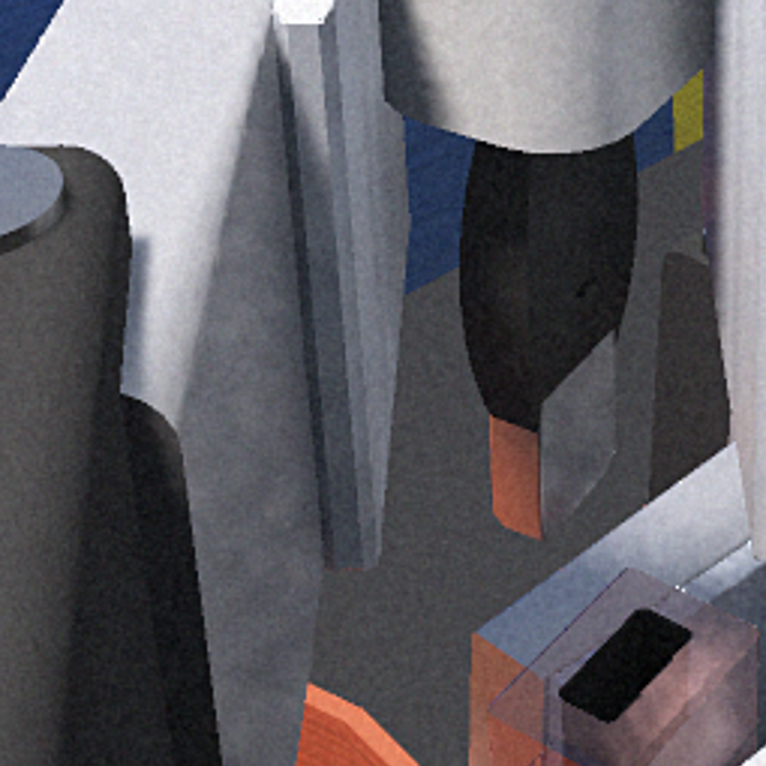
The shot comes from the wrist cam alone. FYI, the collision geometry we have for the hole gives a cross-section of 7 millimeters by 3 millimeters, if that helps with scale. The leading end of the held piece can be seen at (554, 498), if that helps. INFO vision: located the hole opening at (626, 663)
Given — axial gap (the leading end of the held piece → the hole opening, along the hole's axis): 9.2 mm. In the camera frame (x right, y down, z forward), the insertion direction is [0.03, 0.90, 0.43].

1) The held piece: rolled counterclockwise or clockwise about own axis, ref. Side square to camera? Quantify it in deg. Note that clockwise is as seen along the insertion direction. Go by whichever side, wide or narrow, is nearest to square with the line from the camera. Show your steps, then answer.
Across its tip, its midline runs from (533, 489) to (576, 506)
Square to the camera, that would run from (529, 498) to (579, 497)
So it's rolled about 31° clockwise
Final answer: clockwise, 31°
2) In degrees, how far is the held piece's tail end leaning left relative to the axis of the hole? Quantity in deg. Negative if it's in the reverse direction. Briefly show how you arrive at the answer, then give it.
Tip at (554, 498)
20 mm back along its center line: (550, 124)
If it were straight, that would be at (543, 124)
The difference has a component of 6.8 px right
At about 23.6 px/mm, that's 6.8 / 23.6 = 0.3 mm
Its tail end leans asin(0.3 / 20) = 1° that way, so its tip points left
Final answer: -1
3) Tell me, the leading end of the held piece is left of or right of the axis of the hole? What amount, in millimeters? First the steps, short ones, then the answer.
Tip at (554, 498), hole at (626, 663)
Gap along the axis ≈ 9.2 mm
Pushed straight in, it lands at (559, 647)
Its miss has a component of 66.9 px left
Scale that way ≈ 20.72 px/mm
Offset = 66.9 / 20.72 = 3.2 mm
Final answer: left, 3.2 mm
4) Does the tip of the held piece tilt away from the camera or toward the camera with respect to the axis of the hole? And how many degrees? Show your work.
If it were straight, the held piece would be seen about 50° from end-on
It's seen about 50° from end-on
Its tail end leans 50 - 50 = 0°
Final answer: 0°
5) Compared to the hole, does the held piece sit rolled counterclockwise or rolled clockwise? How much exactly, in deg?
counterclockwise, 6°
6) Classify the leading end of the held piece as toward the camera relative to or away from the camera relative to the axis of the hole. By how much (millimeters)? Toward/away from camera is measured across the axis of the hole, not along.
away, 1.1 mm
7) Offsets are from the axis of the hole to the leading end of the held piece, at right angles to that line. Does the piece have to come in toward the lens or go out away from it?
in
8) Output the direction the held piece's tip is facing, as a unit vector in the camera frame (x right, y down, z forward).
[0.02, 0.90, 0.43]
